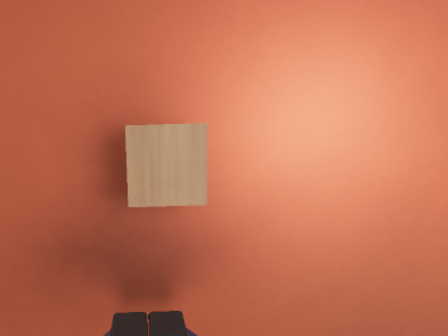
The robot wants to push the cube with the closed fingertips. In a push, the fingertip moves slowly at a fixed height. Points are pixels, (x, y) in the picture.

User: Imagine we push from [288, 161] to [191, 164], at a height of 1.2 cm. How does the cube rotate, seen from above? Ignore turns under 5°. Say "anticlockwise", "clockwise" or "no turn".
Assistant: no turn
